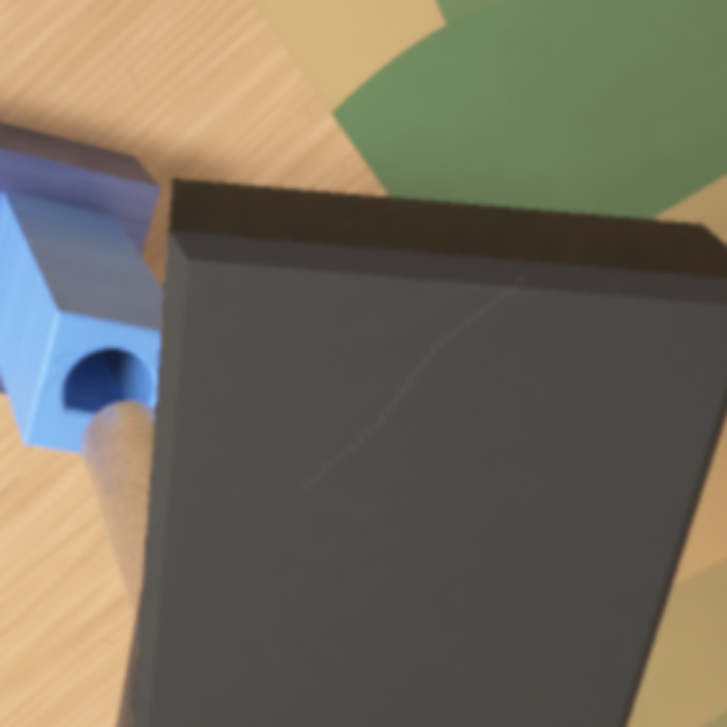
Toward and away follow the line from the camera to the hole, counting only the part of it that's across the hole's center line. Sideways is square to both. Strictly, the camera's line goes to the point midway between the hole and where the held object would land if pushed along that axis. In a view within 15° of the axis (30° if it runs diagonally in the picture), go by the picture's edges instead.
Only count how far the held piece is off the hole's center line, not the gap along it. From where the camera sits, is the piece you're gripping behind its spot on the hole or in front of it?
Behind

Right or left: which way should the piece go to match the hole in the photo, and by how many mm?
Right, 1 mm

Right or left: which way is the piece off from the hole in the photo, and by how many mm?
Left, 1 mm

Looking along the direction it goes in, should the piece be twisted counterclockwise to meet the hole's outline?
No.

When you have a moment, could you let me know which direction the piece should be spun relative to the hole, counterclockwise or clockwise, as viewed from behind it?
Clockwise

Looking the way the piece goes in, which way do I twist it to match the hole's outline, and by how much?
Clockwise, 12°
